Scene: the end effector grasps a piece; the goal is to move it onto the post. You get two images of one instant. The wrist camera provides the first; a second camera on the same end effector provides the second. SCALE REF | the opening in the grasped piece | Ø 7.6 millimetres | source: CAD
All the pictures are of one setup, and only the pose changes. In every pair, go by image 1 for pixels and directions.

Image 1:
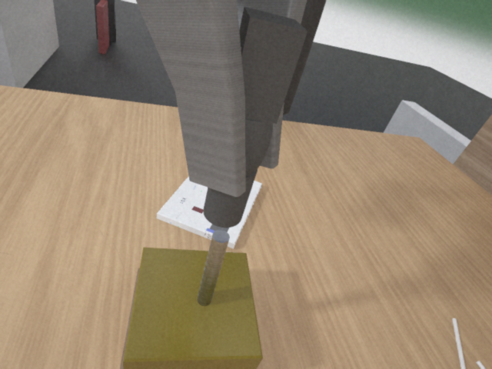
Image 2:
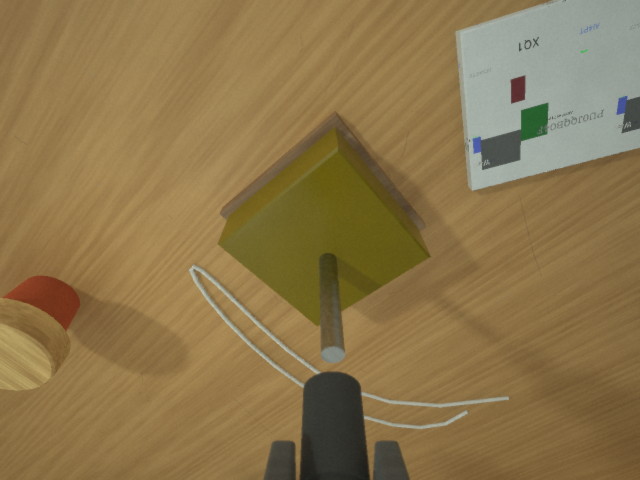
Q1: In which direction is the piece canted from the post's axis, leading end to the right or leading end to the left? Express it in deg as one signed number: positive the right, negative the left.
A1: -1

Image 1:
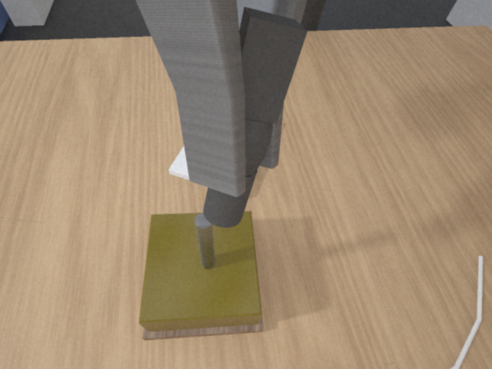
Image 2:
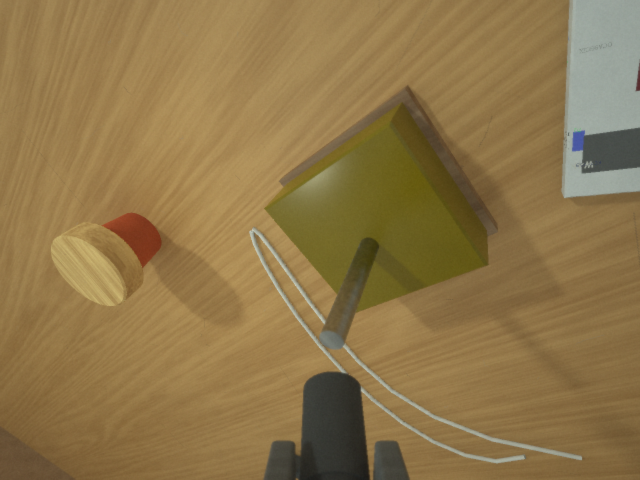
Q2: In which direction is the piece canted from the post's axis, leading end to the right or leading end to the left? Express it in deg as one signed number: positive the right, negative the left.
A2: -12

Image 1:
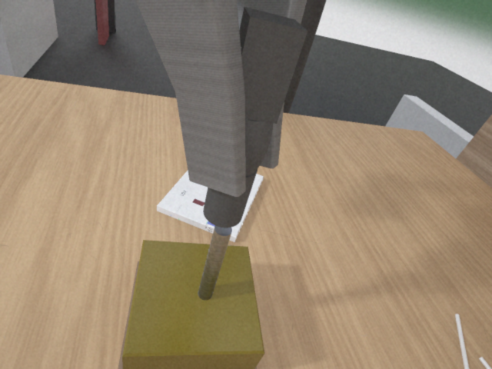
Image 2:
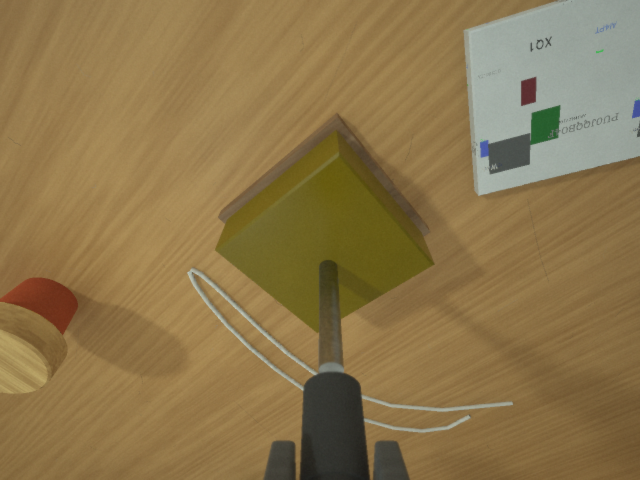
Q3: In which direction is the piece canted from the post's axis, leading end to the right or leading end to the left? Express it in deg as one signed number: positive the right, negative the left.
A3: 0

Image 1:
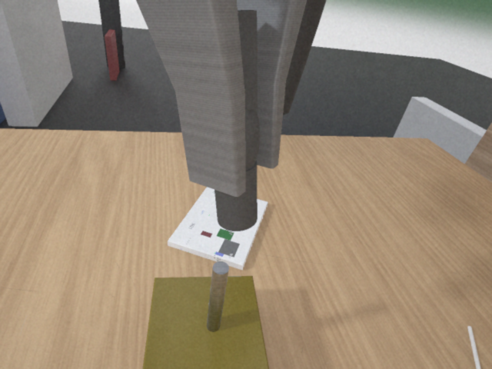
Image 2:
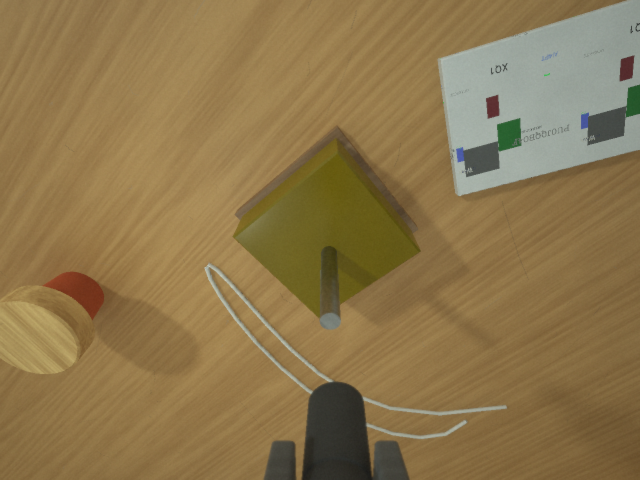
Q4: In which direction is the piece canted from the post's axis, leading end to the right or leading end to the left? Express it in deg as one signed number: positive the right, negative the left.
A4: 9

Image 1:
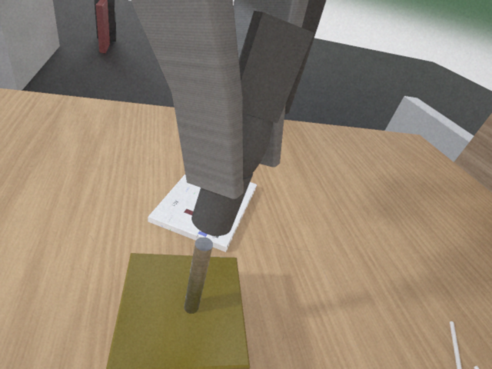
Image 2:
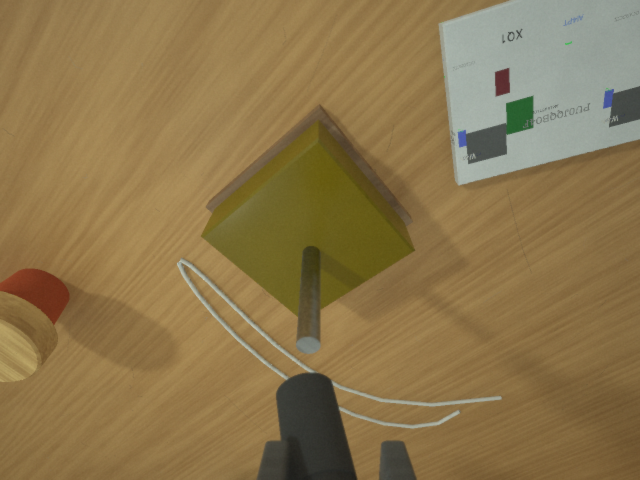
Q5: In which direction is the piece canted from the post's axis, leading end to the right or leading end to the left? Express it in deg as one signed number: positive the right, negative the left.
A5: -6
